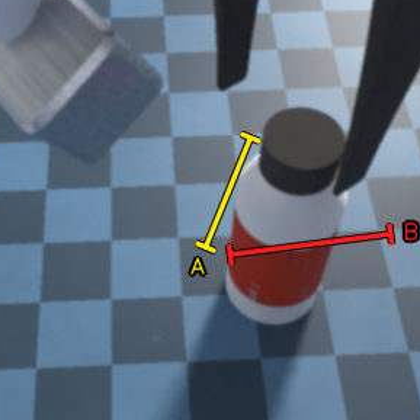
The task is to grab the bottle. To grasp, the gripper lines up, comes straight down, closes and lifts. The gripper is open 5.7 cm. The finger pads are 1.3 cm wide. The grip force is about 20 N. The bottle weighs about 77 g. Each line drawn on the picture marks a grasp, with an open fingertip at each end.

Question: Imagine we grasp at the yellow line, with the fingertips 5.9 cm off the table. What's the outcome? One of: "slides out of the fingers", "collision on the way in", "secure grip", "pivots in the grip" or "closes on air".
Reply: slides out of the fingers
